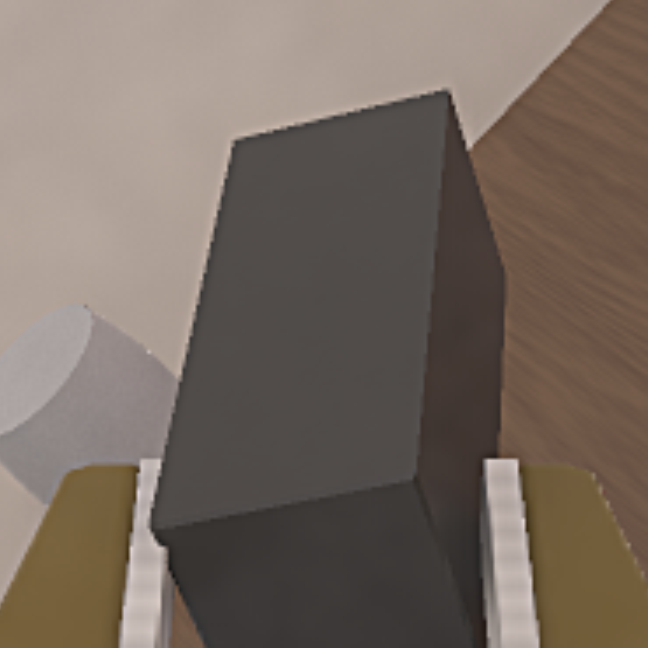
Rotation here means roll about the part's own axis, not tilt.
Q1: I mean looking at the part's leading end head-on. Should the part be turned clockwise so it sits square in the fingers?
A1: No
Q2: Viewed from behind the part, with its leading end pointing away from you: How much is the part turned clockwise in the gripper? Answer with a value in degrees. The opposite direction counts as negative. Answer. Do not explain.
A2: -17
